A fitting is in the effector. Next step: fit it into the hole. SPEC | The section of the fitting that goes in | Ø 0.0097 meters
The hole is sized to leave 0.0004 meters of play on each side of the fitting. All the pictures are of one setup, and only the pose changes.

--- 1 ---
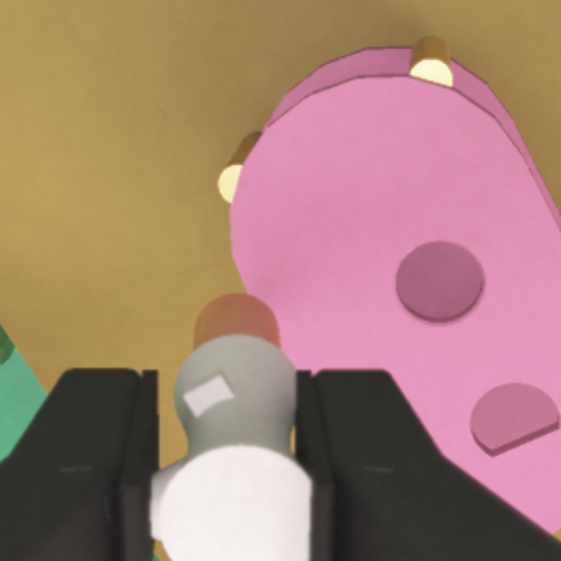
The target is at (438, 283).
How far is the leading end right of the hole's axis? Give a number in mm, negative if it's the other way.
-22.2
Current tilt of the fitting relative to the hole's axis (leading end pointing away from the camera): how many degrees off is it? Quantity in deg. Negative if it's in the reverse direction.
5

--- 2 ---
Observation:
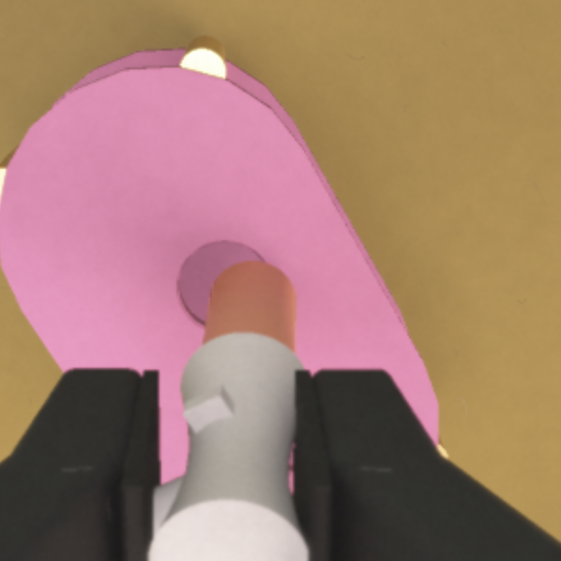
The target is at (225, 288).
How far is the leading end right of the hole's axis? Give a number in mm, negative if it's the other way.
3.2
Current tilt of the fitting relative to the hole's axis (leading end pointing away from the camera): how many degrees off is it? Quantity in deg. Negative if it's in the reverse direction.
-10

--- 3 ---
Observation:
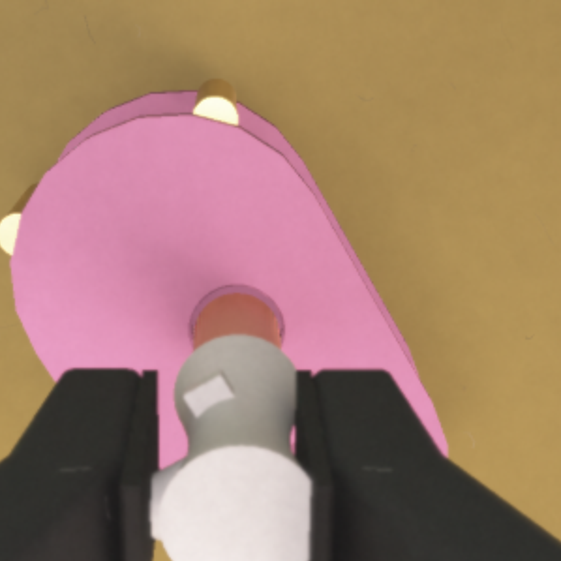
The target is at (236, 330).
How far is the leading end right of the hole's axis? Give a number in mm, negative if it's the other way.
0.0
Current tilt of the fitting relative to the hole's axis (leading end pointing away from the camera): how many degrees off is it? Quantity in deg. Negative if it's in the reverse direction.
0
